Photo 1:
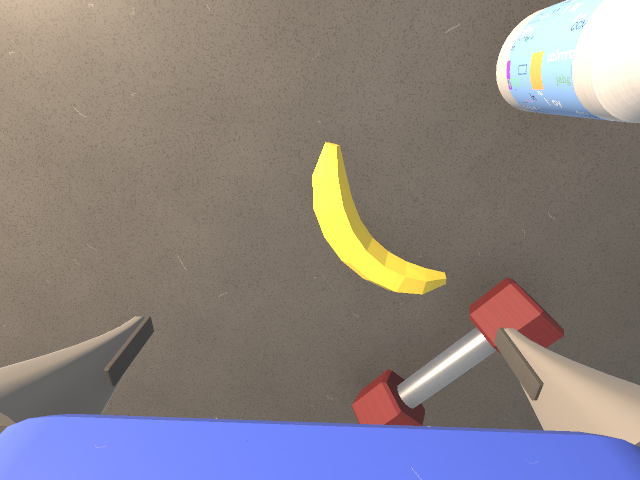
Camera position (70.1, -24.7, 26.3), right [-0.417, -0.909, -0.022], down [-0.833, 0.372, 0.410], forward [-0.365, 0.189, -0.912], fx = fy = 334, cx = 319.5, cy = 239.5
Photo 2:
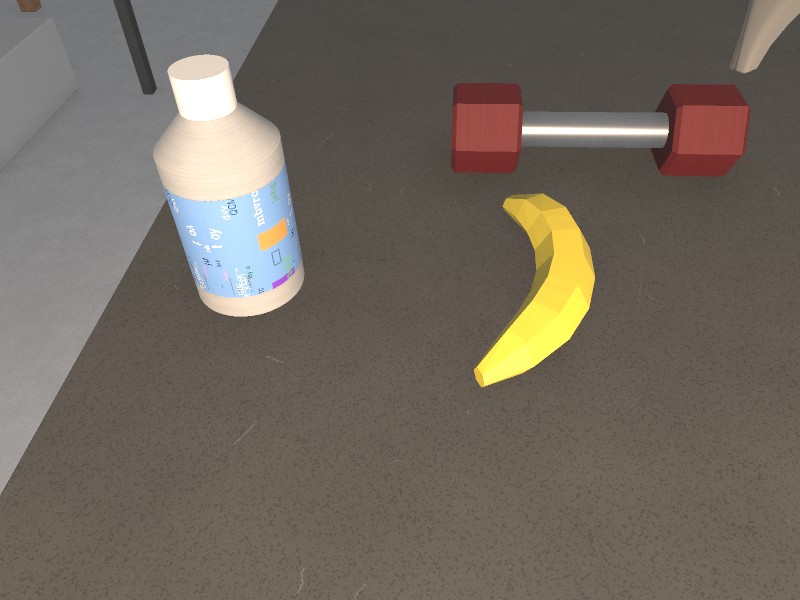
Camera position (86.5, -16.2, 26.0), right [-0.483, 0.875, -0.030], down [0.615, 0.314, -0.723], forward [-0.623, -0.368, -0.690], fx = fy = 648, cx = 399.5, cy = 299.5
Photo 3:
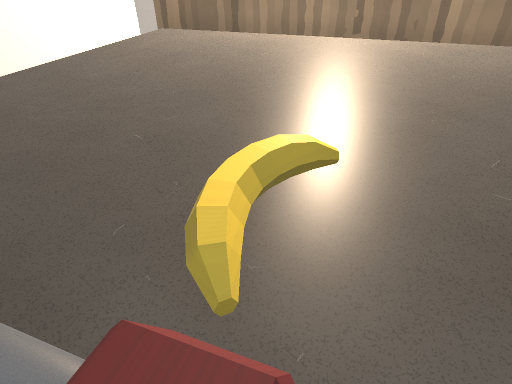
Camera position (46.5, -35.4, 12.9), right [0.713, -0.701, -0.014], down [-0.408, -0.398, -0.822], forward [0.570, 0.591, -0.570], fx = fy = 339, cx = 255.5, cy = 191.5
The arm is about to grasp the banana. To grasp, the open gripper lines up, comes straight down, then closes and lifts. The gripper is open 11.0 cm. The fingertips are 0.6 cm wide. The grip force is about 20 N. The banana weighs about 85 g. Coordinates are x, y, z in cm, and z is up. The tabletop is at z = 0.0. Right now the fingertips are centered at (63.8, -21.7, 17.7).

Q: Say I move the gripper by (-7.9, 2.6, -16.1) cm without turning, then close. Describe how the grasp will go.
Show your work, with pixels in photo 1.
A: Open fingertips: (271, 281) and (399, 285)
Their height above the table: 1.7 cm
Way in: a finger hits the banana at (402, 289).
Answer: A finger hits the banana on the way in.

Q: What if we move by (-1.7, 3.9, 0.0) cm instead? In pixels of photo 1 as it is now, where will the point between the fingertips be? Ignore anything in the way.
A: (243, 399)

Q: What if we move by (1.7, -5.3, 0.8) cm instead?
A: (488, 229)

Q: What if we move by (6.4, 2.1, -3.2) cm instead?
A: (194, 153)

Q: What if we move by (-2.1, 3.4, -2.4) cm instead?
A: (271, 354)
